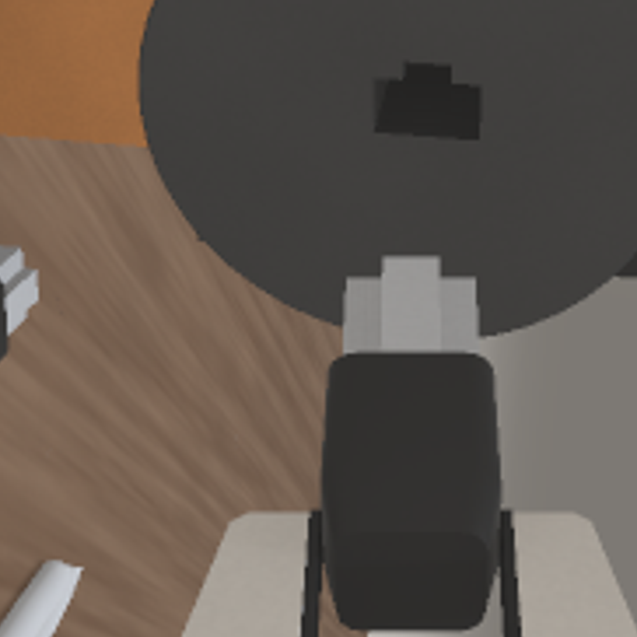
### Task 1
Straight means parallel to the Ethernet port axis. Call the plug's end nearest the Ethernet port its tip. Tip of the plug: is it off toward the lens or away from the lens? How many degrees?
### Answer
Away from the lens, 5°
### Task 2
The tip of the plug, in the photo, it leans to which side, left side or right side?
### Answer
left
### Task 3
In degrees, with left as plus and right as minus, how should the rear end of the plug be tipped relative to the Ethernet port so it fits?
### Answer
+7°
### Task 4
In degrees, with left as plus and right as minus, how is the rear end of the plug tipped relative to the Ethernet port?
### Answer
-7°
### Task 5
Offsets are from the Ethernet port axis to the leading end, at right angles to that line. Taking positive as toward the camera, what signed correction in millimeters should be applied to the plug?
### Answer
-2.4 mm
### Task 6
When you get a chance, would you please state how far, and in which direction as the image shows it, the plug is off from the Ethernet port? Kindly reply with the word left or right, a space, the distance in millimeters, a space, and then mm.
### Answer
right 3.1 mm
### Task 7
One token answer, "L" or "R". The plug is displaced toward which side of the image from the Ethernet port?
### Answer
R
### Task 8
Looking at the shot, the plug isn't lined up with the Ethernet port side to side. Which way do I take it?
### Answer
Left
